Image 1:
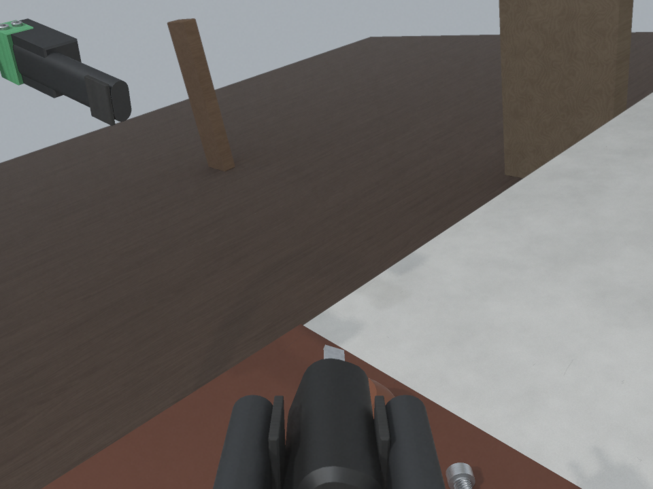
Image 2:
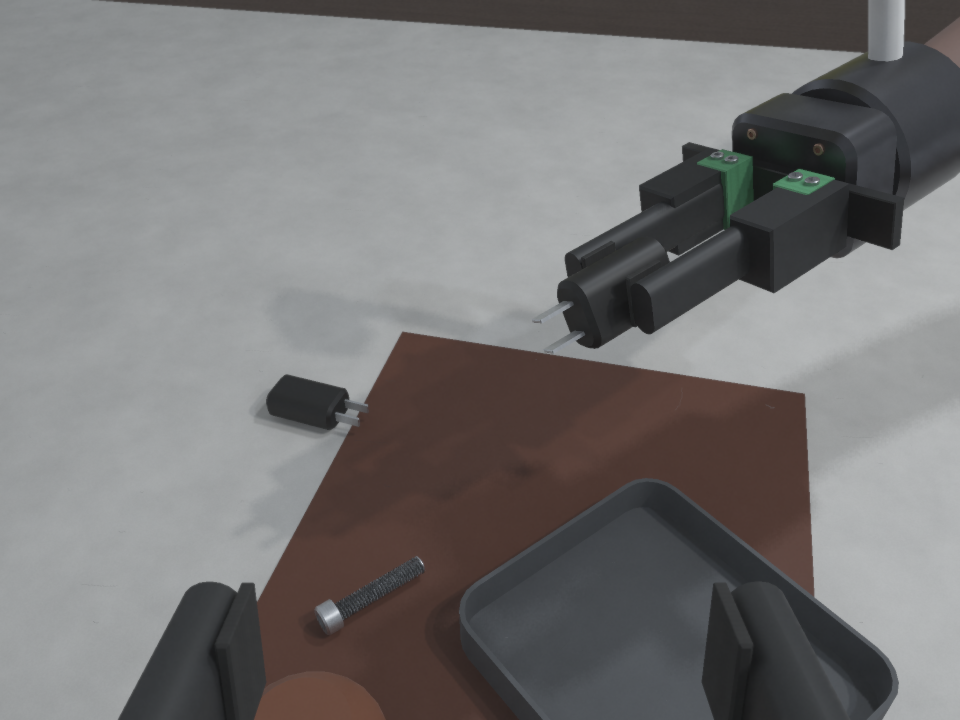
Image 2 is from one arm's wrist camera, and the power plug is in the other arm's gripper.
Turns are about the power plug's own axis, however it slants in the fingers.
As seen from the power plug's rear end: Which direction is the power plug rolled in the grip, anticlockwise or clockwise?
clockwise
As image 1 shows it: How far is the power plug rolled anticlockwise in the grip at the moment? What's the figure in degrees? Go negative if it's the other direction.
-20
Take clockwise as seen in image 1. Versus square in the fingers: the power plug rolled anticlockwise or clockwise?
clockwise
